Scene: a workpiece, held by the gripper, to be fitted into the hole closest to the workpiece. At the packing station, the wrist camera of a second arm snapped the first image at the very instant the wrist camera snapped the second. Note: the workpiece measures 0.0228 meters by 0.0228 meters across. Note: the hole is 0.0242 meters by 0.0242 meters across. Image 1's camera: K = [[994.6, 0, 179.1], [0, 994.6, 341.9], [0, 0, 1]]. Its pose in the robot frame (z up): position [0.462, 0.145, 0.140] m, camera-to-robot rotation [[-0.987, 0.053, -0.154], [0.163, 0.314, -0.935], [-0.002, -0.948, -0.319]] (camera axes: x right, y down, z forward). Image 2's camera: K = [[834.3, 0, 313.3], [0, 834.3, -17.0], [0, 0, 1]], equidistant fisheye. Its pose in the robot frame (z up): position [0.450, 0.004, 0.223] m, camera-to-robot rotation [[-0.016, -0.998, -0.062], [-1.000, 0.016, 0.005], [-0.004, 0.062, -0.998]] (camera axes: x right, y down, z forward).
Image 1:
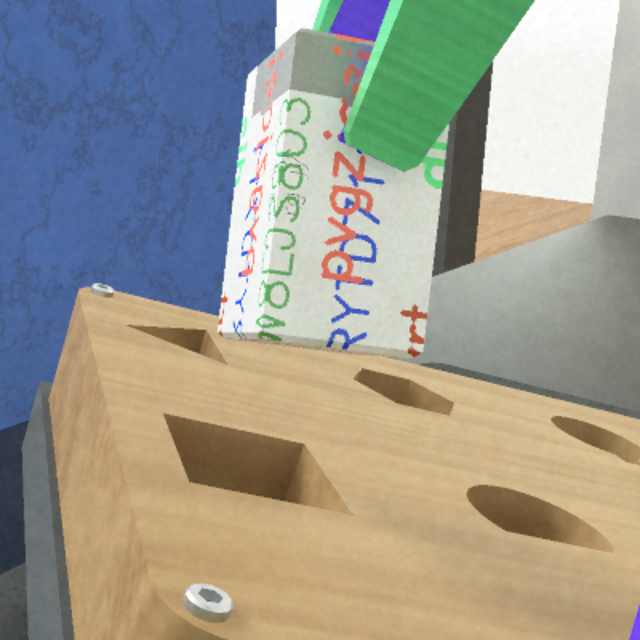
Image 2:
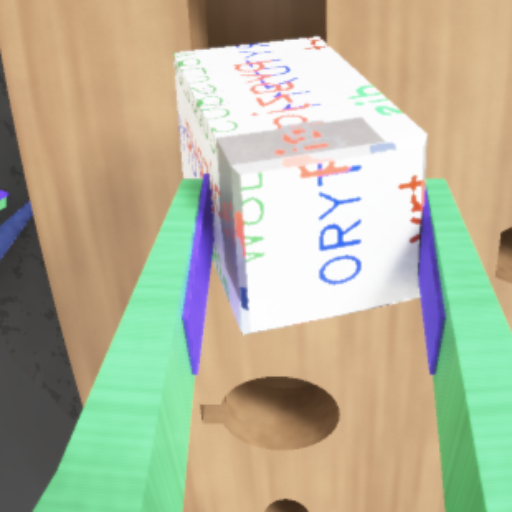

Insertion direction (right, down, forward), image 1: [-0.28, 0.92, 0.26]
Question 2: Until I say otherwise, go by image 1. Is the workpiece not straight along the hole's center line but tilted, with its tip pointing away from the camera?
No
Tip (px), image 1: x=313, y=347
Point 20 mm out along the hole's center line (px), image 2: x=250, y=97
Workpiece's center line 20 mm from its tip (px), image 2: x=284, y=165
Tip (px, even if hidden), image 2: x=249, y=111
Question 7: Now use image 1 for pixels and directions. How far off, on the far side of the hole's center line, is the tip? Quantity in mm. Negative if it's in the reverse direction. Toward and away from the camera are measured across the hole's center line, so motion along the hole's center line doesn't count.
0.7
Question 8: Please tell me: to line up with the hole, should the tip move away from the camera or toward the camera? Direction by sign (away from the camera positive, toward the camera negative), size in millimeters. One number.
-0.7
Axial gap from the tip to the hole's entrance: 19.1 mm
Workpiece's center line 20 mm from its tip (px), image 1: x=329, y=209
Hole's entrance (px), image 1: x=252, y=461
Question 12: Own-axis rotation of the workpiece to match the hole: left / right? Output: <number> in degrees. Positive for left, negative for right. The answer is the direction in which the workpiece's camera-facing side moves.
-1
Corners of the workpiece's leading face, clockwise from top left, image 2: x=178, y=56, x=311, y=41, x=313, y=161, x=188, y=180
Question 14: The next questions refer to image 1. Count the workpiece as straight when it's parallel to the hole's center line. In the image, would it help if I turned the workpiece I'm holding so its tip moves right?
No
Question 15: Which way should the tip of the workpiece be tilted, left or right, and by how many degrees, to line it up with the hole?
Left, 12 degrees
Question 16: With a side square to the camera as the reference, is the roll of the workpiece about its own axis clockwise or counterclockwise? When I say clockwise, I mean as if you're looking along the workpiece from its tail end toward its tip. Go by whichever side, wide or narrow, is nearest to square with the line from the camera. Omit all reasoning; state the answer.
Counterclockwise
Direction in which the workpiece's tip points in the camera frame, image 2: [-0.31, -0.23, 0.92]
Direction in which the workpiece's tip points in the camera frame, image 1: [-0.12, 0.99, -0.02]
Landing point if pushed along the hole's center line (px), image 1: x=272, y=466
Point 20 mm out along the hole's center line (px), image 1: x=294, y=336
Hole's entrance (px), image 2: x=258, y=44
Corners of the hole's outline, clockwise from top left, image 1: x=162, y=413, x=304, y=443, x=353, y=515, x=189, y=482
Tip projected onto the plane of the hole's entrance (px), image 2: x=256, y=59
